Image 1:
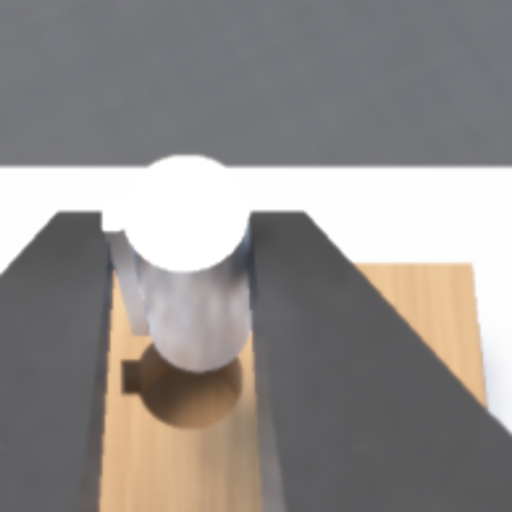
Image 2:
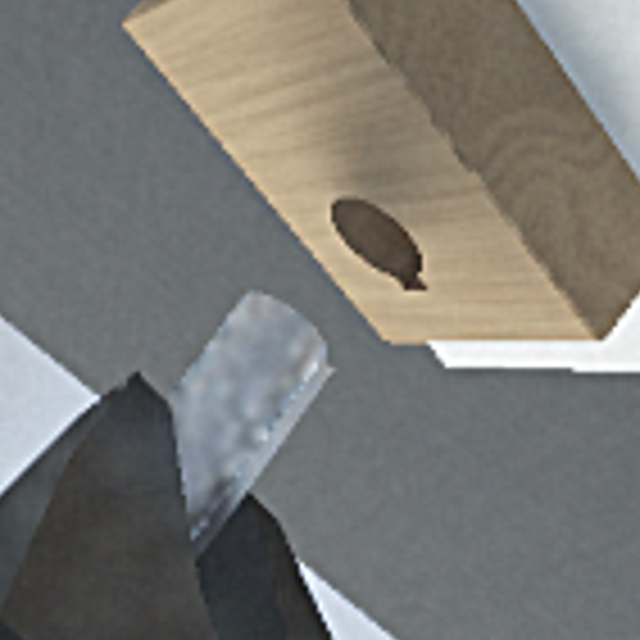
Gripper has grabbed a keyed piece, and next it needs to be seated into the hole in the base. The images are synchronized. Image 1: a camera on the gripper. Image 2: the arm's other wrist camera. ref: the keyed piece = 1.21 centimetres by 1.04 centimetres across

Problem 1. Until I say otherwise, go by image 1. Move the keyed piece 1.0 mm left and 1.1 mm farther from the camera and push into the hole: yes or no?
No. That move goes the wrong way. Swing the keyed piece's back end 3 degrees right and 2 degrees farther from the camera, pivoting on its tip. Move the keyed piece 1.0 mm left and 1.1 mm closer to the camera. Then push it straight in.
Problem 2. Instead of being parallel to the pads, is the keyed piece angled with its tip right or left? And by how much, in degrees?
right, 3 degrees
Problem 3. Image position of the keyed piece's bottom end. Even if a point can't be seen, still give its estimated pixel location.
(200, 322)
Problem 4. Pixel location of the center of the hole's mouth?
(189, 377)
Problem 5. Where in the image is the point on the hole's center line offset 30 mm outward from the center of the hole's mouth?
(191, 269)
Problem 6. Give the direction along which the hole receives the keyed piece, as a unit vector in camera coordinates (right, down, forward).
[0.00, 0.44, 0.90]
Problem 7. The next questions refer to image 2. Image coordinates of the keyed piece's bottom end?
(284, 326)
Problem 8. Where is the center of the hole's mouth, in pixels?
(375, 238)
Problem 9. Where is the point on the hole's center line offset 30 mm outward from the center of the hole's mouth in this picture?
(198, 448)
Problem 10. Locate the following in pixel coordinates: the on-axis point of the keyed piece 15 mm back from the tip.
(201, 439)
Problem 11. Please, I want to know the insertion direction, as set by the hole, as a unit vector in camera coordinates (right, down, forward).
[0.63, -0.73, 0.26]
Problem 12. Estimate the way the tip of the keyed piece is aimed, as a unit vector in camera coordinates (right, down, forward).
[0.57, -0.77, 0.28]
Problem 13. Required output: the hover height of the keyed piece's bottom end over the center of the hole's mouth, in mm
14.0 mm
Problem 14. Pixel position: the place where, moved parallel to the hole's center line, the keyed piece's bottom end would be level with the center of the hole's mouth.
(364, 232)
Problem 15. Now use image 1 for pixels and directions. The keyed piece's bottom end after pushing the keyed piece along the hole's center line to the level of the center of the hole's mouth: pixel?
(198, 368)
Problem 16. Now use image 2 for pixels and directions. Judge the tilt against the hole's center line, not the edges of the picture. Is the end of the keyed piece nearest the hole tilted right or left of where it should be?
left
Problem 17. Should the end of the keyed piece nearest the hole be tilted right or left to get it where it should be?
right
